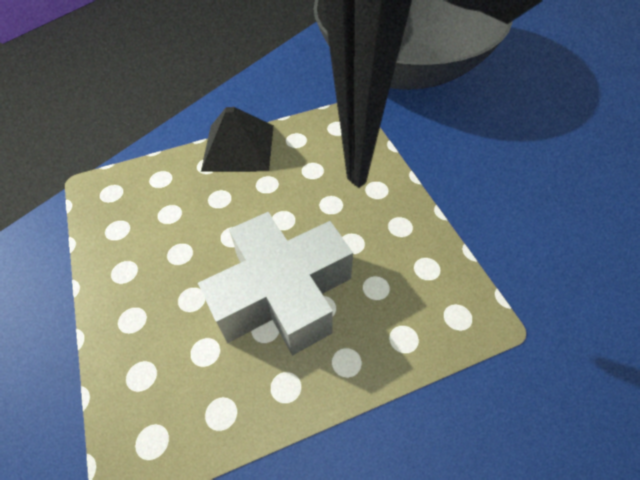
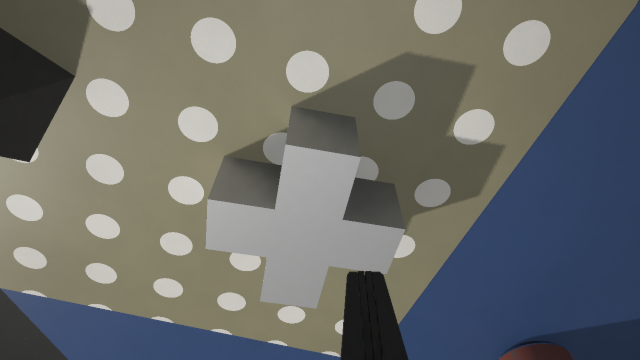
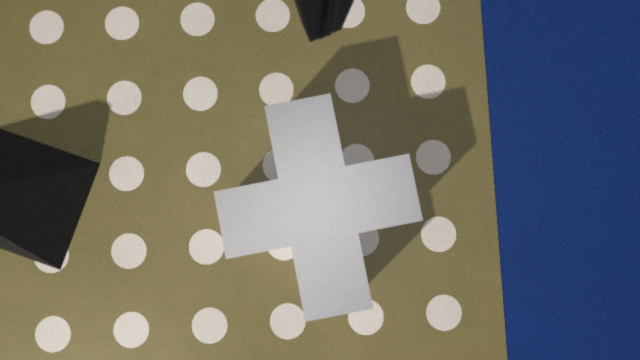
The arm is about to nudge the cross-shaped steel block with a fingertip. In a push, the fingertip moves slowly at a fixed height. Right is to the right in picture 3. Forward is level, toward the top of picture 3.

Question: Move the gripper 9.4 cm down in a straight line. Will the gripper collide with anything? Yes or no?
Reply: Yes
